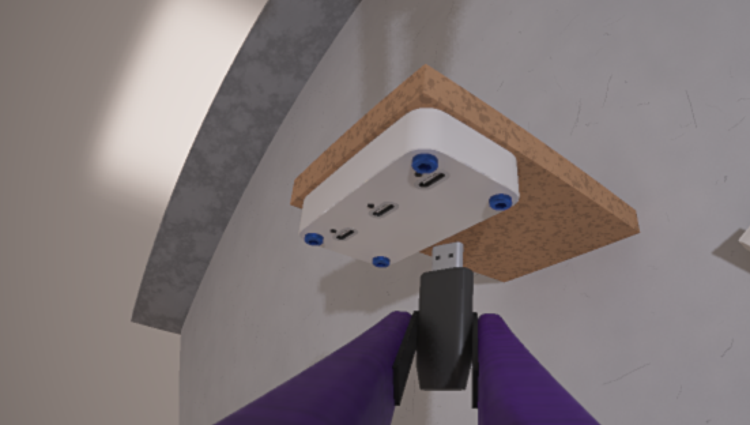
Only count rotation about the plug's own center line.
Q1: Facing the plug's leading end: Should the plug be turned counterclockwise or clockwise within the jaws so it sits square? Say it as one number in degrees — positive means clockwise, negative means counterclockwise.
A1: -29
